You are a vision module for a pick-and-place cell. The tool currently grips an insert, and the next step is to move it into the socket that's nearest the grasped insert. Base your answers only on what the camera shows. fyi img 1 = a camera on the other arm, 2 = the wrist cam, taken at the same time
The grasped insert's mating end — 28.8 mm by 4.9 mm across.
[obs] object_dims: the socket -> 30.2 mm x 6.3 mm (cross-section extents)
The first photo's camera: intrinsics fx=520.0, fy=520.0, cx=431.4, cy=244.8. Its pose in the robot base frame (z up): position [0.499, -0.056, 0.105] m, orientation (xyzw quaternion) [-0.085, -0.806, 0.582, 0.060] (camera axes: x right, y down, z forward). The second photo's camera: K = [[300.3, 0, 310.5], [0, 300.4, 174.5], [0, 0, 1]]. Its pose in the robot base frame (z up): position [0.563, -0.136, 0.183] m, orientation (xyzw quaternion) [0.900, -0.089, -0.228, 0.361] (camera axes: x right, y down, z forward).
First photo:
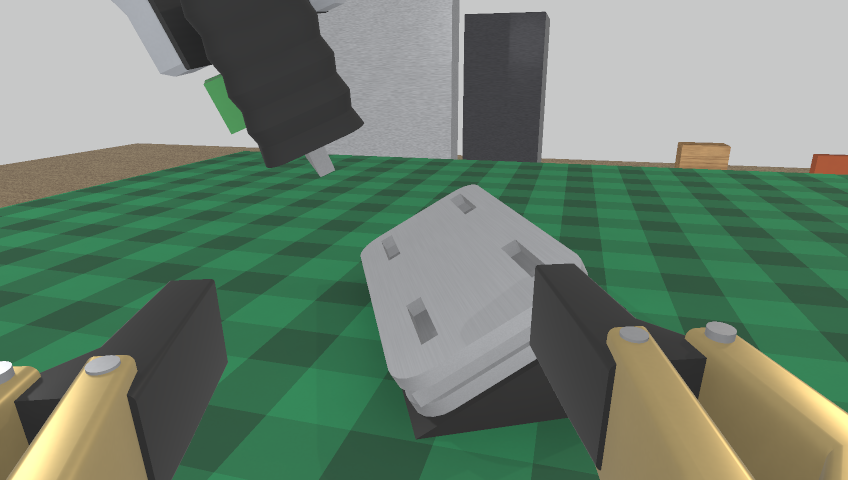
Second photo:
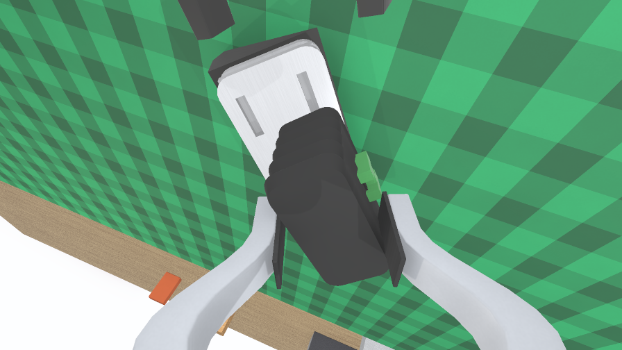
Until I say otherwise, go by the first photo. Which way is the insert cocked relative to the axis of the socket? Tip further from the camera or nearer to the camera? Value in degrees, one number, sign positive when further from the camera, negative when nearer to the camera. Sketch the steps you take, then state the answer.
If it were straight, the insert would be seen about 82° from end-on
It's seen about 75° from end-on
Its back end leans 82 - 75 = 7° nearer to the camera, so its tip points further from the camera
Final answer: 7
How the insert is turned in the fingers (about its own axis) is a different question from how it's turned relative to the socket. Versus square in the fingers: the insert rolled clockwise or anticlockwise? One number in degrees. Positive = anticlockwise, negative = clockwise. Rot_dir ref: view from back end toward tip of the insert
25
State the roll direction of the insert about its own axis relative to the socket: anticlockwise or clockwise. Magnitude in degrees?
7° anticlockwise
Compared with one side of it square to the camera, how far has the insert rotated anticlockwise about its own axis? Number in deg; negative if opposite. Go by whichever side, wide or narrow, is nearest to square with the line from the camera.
3
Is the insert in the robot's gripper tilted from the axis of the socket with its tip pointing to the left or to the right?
left
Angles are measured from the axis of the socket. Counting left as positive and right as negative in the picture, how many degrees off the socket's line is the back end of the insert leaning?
-7°
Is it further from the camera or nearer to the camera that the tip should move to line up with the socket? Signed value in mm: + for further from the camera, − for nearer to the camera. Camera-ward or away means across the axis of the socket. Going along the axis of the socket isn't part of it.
-7.5
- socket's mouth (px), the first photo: (421, 319)
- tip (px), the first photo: (319, 164)
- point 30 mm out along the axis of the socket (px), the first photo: (376, 250)
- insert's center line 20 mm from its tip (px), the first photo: (290, 104)
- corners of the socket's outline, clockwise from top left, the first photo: (406, 305), (420, 296), (438, 334), (421, 344)
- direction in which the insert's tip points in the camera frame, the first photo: [0.34, 0.82, 0.46]
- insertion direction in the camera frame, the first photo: [0.48, 0.80, 0.37]
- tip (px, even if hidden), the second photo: (330, 156)
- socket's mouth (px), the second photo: (309, 94)
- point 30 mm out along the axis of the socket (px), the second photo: (315, 115)
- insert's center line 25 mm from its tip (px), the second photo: (331, 185)
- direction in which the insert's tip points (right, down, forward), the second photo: [0.03, -0.56, 0.83]
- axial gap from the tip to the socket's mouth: 61.9 mm
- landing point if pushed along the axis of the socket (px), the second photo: (314, 104)
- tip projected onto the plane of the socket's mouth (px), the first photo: (415, 310)
